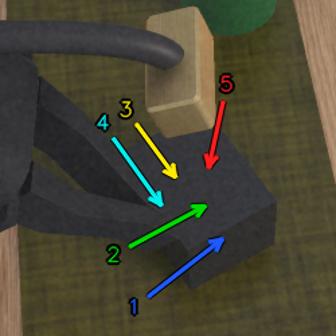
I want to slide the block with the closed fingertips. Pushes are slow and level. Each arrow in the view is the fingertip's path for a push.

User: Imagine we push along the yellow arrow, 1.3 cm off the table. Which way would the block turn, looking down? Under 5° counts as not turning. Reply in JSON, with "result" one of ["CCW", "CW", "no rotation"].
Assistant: {"result": "no rotation"}

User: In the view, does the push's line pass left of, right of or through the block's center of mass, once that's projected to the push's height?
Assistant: Through it

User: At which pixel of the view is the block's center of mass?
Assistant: (198, 199)

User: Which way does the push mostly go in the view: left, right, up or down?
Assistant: down

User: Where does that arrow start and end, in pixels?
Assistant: From (136, 124) to (175, 176)
